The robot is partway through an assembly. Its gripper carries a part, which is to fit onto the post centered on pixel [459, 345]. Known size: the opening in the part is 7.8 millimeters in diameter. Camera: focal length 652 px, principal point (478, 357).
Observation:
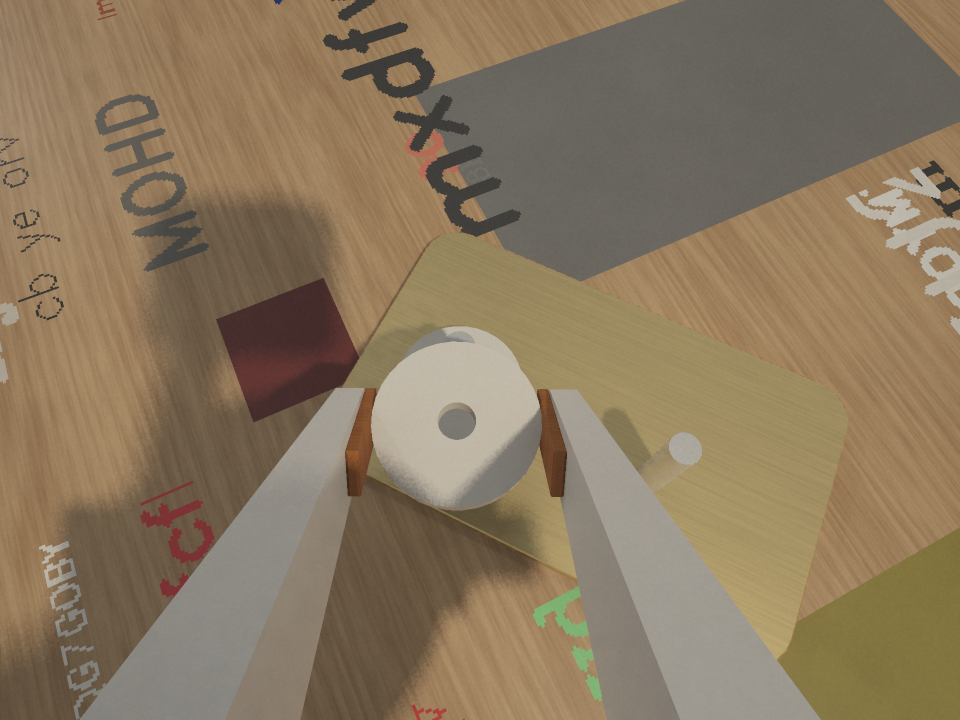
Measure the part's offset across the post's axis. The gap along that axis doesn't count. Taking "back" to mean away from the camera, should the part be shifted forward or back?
back
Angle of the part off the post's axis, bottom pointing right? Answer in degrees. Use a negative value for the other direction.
0
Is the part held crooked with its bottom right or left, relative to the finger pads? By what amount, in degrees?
0°
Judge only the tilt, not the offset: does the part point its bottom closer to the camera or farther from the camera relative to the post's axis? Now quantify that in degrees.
farther, 3°
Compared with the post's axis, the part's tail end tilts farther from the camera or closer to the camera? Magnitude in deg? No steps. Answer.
closer, 3°
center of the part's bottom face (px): (456, 426)
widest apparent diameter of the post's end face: 31 px
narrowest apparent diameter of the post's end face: 28 px
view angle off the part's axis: 14°
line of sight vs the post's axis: 24°
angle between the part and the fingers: 42°
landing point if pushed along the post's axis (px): (457, 438)
